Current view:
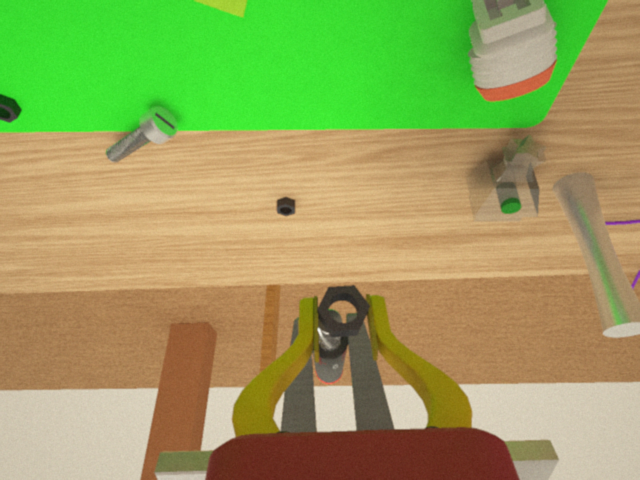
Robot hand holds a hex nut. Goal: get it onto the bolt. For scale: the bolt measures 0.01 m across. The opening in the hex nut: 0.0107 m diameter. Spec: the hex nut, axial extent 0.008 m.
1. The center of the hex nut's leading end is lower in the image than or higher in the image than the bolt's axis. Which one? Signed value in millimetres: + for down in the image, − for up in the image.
-1
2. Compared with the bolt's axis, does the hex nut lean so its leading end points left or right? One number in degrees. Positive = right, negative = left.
-2
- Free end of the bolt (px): (329, 321)
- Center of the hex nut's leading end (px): (342, 314)
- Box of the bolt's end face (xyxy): [316, 308, 342, 333]
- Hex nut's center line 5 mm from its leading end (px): (343, 310)
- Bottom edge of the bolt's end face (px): (329, 333)
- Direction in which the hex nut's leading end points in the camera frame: [-0.01, 0.44, 0.90]
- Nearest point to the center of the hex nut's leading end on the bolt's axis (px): (329, 317)
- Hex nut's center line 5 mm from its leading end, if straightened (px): (342, 311)
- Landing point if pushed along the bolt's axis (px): (341, 318)
